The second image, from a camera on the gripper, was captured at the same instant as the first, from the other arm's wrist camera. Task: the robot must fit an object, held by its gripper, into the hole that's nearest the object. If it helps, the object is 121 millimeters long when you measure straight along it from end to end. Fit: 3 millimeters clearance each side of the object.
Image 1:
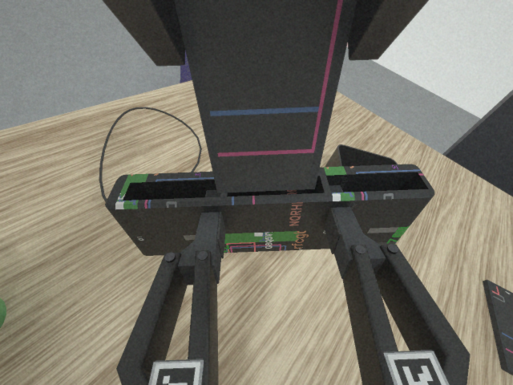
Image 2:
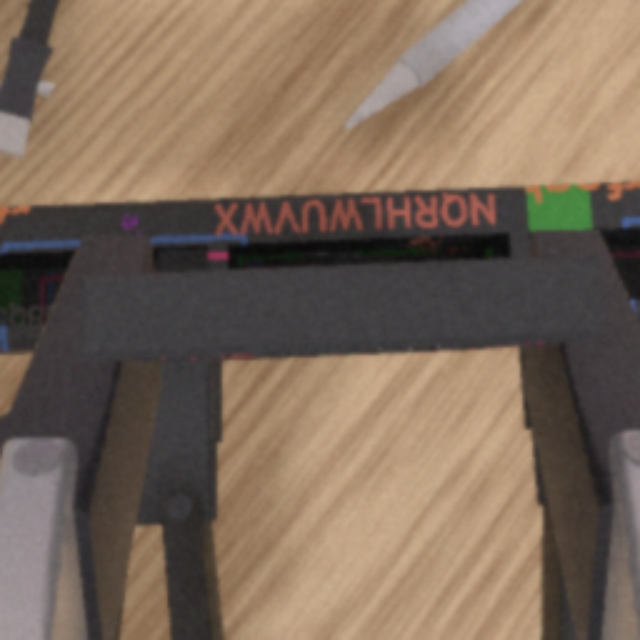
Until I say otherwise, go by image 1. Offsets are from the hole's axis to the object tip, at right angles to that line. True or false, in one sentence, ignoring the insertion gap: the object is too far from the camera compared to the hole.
False, it is not too far from the camera.
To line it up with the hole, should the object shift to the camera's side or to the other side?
the other side
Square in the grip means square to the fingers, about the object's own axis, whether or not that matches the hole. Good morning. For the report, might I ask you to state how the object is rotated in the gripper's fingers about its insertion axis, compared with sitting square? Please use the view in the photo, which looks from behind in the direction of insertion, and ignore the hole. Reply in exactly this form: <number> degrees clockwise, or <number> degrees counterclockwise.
2 degrees counterclockwise
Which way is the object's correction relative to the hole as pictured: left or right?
Right
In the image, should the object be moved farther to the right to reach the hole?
Yes
